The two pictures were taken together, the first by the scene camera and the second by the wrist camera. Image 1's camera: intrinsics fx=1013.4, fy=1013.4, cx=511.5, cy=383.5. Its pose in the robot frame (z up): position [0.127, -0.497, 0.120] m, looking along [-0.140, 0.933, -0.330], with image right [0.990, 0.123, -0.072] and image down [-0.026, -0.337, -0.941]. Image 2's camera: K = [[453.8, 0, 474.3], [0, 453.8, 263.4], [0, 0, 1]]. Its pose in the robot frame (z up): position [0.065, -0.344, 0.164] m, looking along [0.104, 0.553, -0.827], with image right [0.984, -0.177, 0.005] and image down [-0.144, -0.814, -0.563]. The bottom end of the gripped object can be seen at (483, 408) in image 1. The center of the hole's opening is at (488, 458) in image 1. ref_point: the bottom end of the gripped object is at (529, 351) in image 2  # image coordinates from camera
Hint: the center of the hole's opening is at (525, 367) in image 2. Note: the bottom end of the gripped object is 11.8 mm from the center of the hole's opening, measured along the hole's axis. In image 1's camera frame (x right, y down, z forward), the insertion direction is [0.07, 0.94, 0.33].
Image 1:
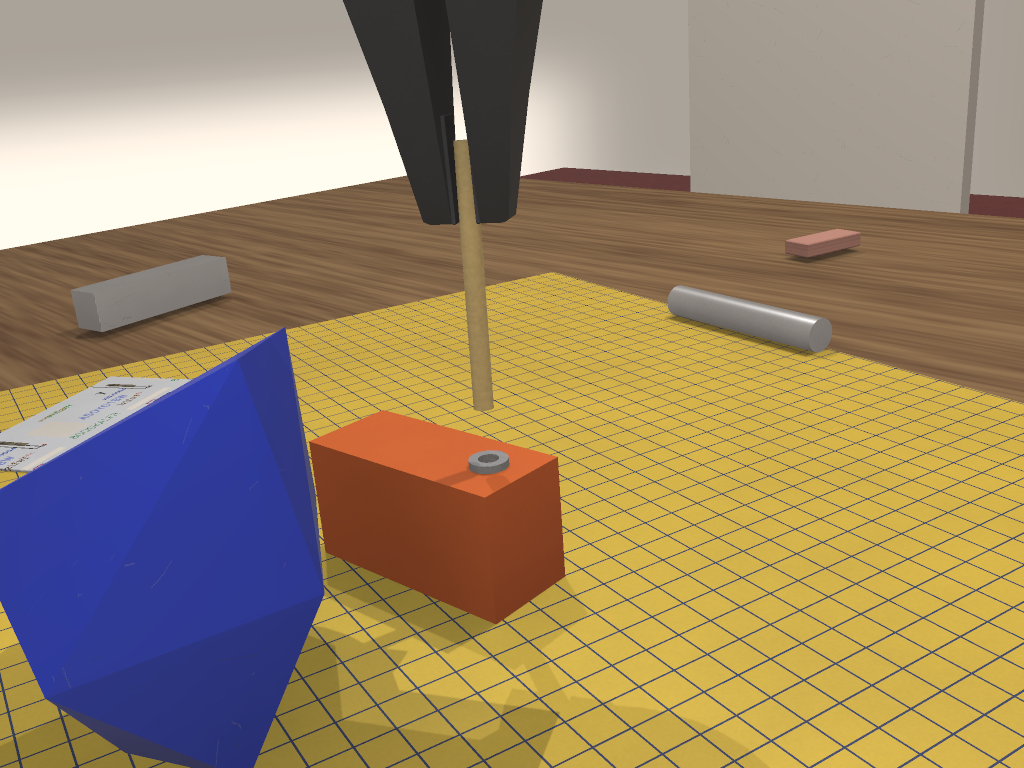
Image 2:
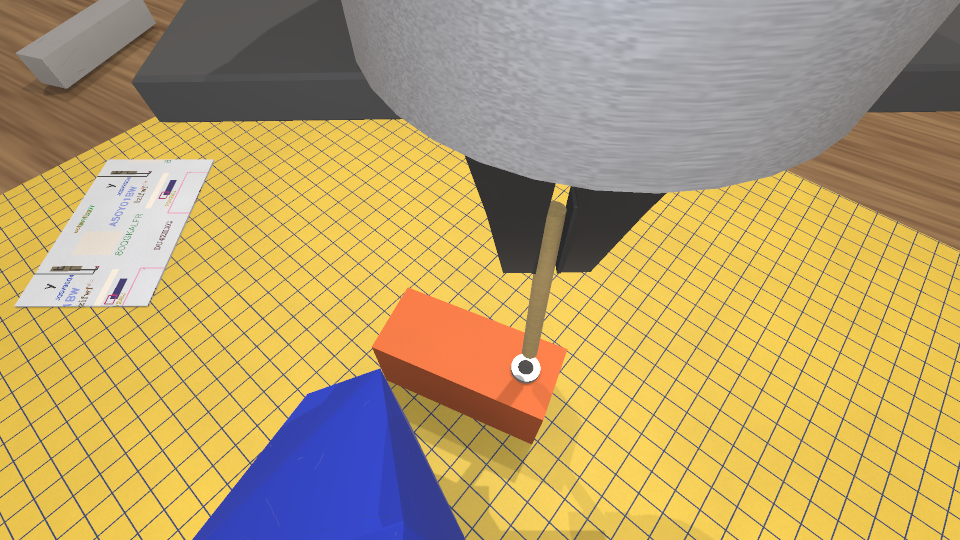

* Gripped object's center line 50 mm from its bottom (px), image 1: (466, 171)
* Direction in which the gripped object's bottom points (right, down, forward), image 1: [0.06, 0.97, 0.25]
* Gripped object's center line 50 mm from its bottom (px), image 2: (550, 232)
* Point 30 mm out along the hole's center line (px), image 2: (537, 322)
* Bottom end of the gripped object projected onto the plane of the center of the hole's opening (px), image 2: (525, 367)
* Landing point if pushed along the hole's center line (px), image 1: (488, 458)
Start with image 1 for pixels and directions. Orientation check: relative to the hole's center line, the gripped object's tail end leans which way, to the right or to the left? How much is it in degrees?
Right, 1°
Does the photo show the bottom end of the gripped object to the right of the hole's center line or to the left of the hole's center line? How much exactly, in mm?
Left, 0.1 mm
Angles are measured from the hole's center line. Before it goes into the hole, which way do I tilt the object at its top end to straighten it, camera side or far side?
Camera side
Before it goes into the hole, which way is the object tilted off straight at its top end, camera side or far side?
Far side
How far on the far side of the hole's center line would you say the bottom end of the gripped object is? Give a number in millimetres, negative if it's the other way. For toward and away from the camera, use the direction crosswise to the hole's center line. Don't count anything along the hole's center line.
0.0
